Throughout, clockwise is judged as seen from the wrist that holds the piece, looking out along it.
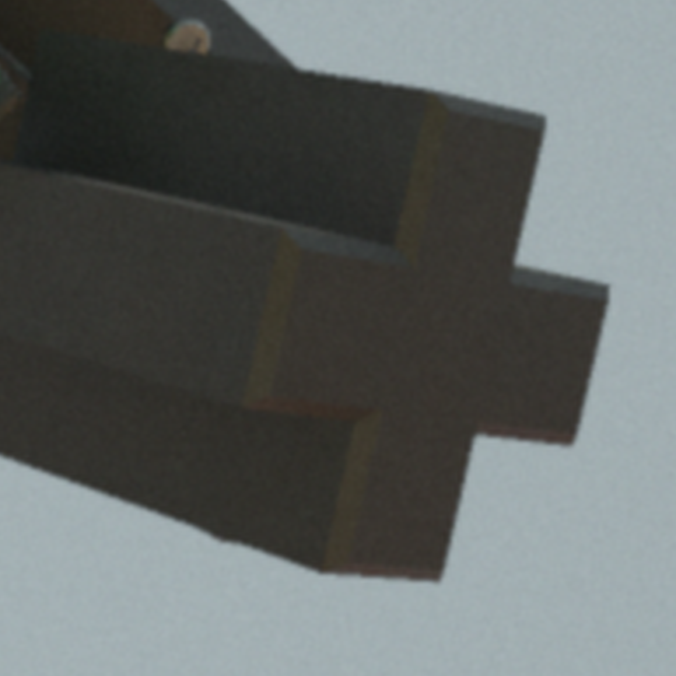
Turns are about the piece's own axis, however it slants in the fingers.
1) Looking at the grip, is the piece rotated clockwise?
yes
